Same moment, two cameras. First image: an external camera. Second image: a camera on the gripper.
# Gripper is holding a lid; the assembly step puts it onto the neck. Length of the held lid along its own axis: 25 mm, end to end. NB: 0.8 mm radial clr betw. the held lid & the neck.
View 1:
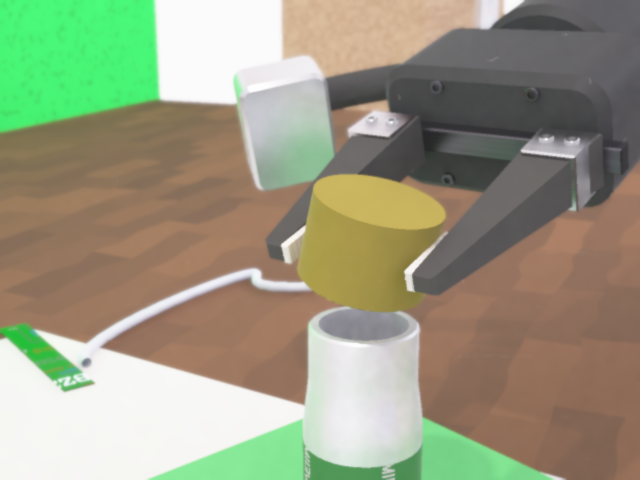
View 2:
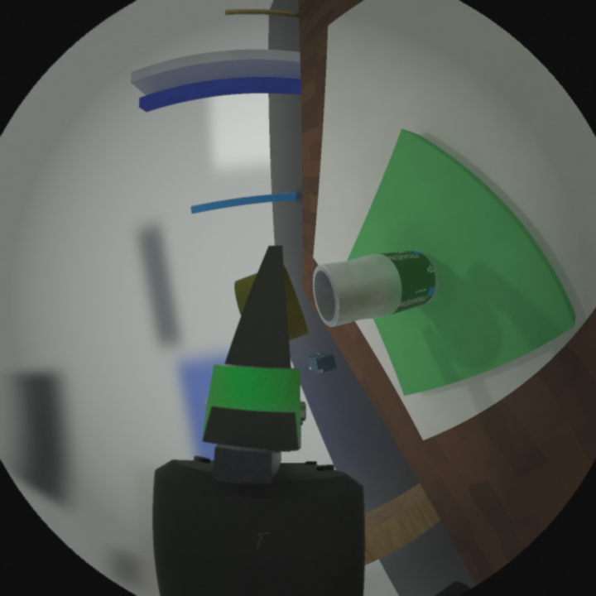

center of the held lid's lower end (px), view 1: x=361, y=280
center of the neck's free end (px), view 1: x=363, y=323
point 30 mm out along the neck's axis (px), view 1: x=364, y=223
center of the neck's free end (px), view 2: x=323, y=296
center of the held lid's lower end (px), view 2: x=295, y=298
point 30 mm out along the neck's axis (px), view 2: x=265, y=307
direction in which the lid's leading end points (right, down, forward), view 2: [0.94, -0.34, 0.06]
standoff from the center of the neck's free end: 14.1 mm
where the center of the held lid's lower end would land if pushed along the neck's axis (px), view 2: x=321, y=293
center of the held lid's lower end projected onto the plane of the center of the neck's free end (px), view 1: x=360, y=326

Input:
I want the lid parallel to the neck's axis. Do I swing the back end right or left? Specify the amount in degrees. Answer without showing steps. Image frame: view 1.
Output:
left, 11°

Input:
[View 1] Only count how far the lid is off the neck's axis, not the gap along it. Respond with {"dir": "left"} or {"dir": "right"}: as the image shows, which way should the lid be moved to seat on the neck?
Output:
{"dir": "right"}

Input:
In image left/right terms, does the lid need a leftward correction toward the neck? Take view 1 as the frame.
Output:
No

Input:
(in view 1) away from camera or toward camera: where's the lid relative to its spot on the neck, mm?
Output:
toward camera, 2.3 mm

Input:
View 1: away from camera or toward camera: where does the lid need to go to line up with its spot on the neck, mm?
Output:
away from camera, 2.3 mm

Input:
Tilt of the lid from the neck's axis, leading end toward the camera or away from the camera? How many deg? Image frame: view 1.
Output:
away, 8°

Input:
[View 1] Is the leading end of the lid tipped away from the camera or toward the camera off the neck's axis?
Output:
away

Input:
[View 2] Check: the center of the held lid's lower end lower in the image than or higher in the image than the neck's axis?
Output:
higher

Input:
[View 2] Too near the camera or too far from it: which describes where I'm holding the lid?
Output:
Too far from it.

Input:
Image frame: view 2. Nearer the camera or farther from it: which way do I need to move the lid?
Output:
Nearer the camera.
